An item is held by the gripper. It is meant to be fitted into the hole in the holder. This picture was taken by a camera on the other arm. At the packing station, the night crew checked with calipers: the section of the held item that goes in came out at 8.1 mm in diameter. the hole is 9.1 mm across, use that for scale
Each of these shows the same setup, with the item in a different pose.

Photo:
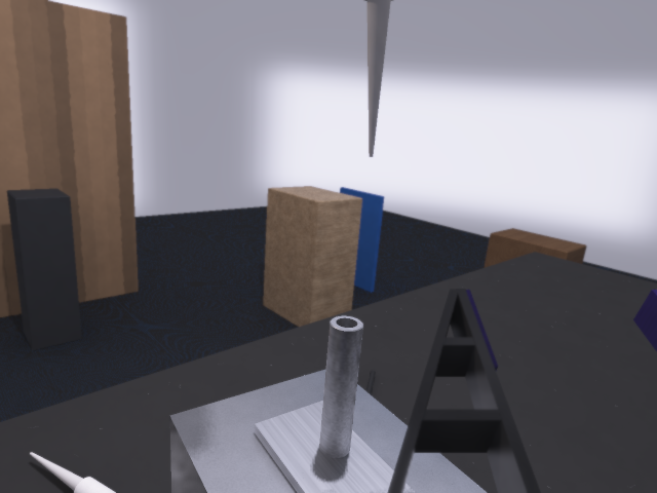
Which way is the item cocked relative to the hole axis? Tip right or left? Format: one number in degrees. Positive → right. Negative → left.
3
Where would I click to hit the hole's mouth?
[346, 322]

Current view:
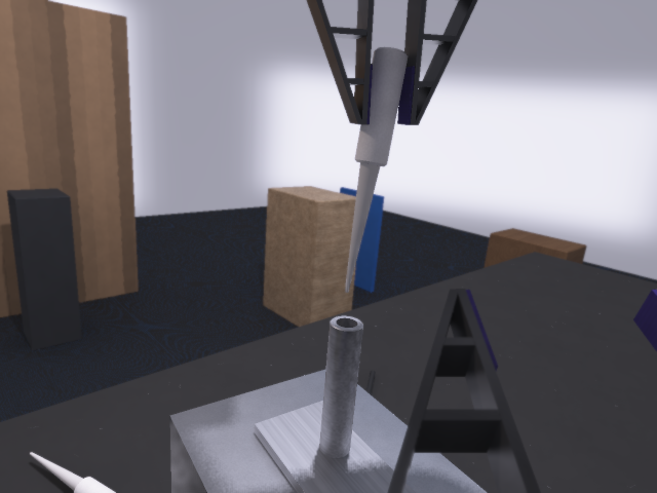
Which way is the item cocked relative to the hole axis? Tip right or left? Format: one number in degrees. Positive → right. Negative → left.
-5
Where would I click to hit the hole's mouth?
[346, 322]

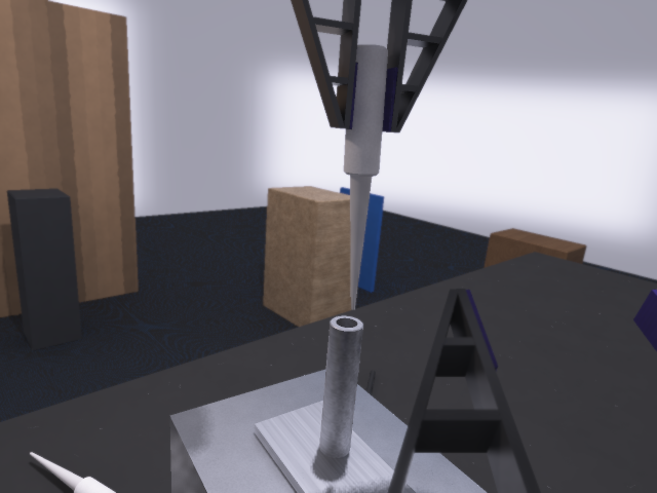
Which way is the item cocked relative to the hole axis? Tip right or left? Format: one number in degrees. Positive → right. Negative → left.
2
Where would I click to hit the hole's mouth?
[346, 322]

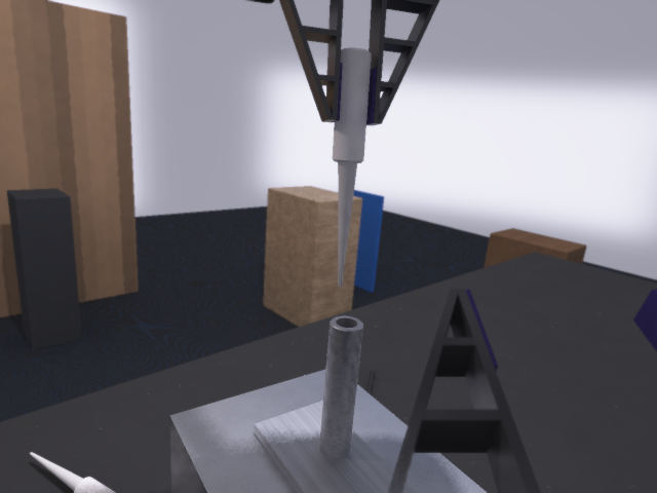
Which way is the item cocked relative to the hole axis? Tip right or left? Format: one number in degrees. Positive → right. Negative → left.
2
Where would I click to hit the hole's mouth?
[346, 322]

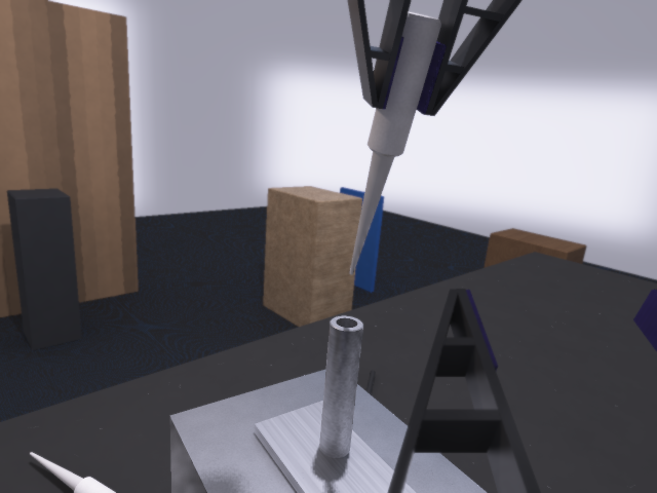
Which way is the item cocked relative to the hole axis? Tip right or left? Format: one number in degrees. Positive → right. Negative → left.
-8
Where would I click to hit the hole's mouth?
[346, 322]

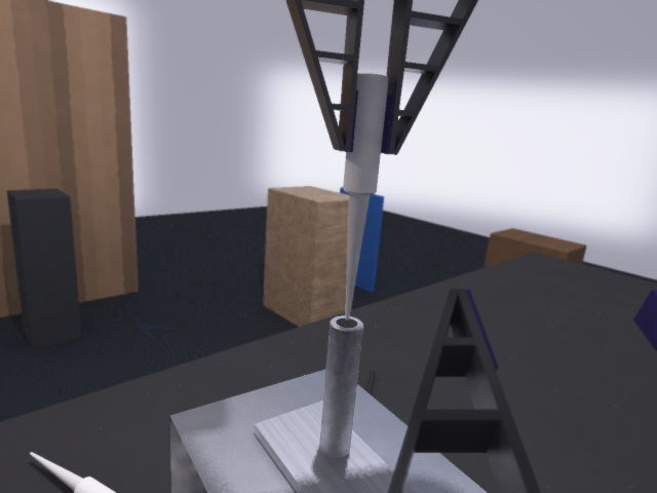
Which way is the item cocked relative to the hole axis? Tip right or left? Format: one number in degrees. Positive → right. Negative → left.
0
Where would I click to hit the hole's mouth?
[346, 322]
